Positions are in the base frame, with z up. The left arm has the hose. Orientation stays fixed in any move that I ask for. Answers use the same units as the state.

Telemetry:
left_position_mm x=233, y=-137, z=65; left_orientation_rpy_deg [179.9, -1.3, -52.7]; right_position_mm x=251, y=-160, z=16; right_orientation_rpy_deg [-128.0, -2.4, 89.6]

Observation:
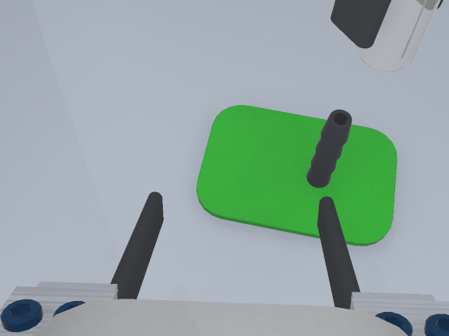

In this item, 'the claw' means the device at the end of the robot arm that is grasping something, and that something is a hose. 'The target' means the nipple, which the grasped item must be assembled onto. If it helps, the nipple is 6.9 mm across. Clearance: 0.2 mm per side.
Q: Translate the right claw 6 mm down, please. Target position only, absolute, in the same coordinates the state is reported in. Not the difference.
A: x=251, y=-160, z=10
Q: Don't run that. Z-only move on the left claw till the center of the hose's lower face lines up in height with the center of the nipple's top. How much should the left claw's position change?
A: x=0, y=0, z=-24
